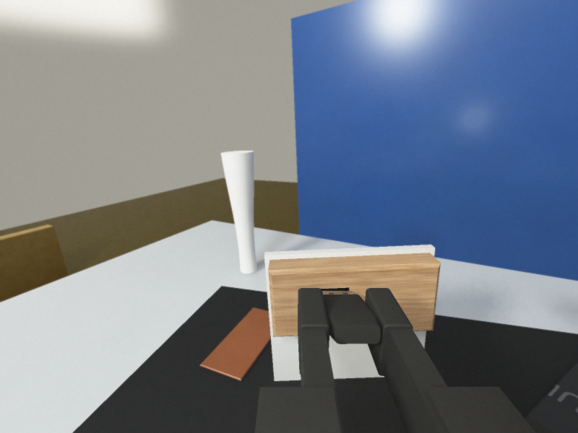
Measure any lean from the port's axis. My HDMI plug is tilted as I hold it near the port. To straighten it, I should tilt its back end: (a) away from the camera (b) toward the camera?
a
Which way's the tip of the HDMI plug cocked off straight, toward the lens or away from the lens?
Away
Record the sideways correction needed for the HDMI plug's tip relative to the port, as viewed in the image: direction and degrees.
Right, 4.5°
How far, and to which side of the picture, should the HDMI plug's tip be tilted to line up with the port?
4.5° to the right
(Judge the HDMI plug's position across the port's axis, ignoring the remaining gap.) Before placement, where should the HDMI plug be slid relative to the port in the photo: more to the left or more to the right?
It should be slid more to the left.
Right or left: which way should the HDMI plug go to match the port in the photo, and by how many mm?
Left, 1.2 mm
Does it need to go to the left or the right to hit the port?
left
